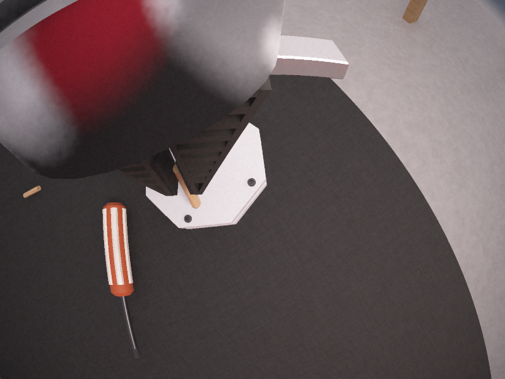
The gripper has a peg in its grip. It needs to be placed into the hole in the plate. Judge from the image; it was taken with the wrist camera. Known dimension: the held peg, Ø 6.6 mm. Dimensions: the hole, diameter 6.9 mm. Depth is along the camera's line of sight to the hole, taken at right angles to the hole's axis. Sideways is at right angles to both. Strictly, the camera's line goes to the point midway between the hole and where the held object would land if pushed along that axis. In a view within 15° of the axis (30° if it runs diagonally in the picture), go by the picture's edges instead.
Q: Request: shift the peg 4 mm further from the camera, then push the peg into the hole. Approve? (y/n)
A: No. Swing the peg's tail end 16.4° toward the bottom of the picture, pivoting on its tip. Then make that move, and push it straight in.
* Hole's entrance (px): (195, 203)
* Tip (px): (195, 203)
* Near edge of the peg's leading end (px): (200, 205)
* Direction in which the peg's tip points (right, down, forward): [-0.04, 0.44, 0.90]
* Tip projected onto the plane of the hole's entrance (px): (200, 204)
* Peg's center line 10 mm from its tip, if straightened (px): (190, 200)
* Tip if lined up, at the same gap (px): (191, 201)
